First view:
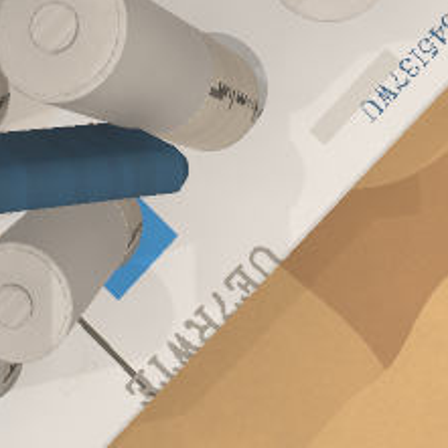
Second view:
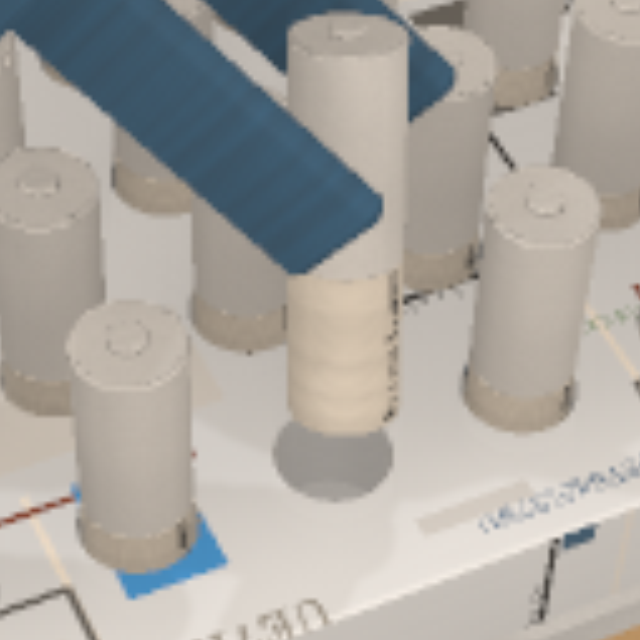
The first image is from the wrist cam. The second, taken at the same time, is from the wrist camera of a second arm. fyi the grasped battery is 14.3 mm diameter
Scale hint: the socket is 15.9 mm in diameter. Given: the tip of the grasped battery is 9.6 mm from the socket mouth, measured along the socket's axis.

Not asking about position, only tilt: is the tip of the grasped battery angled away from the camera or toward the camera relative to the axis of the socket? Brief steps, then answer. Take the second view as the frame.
If it were straight, the grasped battery would be seen about 40° from end-on
It's seen about 59° from end-on
Its tail end leans 59 - 40 = 19° away from the camera, so its tip points toward the camera
=> toward
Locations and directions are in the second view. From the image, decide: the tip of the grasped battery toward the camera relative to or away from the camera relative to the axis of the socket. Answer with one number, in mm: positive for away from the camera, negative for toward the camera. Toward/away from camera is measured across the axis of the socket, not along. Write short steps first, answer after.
The second view: tip at (343, 408), socket at (333, 453)
The first view: tip at (210, 98), socket at (213, 86)
Let g be the gap along the axis, d the offset away from the second view's camera, and s the offset to the right in the second view
s ≈ 1.1 mm
In the second view it looks 5.8 mm out along the axis: 0.63 g + 0.78 d = 5.8
In the first view it looks 0.8 mm across the axis (right is positive): -0.89 d + 0.45 s = 0.8
Solving: g = 9.6 mm, d = -0.3 mm
=> -0.3
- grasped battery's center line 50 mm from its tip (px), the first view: (57, 28)
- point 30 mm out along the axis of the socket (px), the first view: (173, 128)
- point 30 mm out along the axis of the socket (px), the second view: (340, 296)
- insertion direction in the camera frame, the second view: [-0.05, 0.57, 0.82]
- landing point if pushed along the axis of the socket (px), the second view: (341, 456)
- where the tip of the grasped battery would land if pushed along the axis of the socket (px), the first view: (220, 86)
